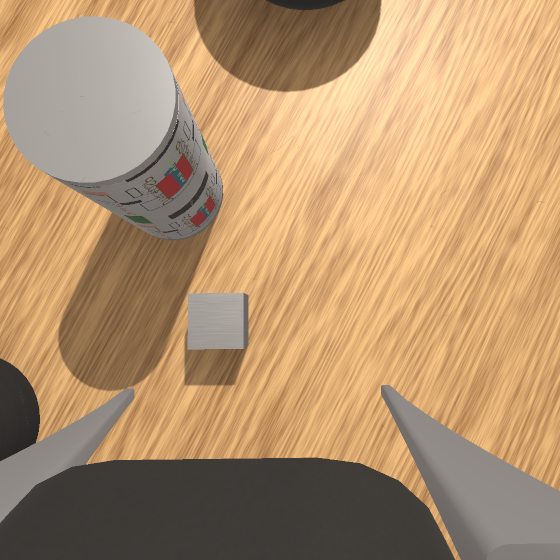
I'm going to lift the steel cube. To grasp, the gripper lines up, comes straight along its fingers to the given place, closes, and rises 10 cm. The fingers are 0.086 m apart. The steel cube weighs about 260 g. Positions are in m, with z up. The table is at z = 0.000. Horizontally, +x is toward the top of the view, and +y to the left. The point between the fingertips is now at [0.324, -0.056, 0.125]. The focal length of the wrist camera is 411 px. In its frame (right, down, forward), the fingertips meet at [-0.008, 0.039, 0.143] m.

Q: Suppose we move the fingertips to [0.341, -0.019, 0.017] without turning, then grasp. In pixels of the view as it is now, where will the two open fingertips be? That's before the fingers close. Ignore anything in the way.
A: [140, 330] and [279, 328]

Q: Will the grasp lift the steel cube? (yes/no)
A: yes
